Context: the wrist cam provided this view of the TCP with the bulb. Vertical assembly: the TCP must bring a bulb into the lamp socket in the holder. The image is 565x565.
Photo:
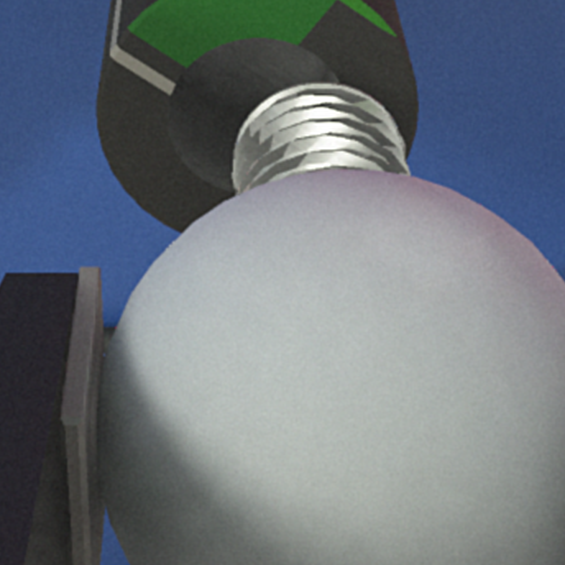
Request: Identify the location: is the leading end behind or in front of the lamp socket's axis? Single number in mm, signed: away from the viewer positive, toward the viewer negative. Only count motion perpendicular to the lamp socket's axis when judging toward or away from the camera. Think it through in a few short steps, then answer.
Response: Leading end at (317, 152), lamp socket at (257, 118)
Gap along the axis ≈ 2.8 mm
Pushed straight in, it lands at (315, 134)
Its miss has a component of 21.0 px away from the viewer
Scale that way ≈ 10.51 px/mm
Offset = 21.0 / 10.51 = 2.0 mm
Final answer: 2.0
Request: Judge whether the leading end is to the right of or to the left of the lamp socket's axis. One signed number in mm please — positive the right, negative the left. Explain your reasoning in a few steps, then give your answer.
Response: Leading end at (317, 152), lamp socket at (257, 118)
Gap along the axis ≈ 2.8 mm
Pushed straight in, it lands at (315, 134)
Its miss has a component of 56.6 px to the right
Scale that way ≈ 12.18 px/mm
Offset = 56.6 / 12.18 = 4.6 mm
Final answer: 4.6
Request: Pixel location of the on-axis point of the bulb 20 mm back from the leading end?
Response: (336, 303)
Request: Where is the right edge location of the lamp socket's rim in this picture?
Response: (347, 110)
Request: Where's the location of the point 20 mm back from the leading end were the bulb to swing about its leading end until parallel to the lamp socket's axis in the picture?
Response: (336, 303)
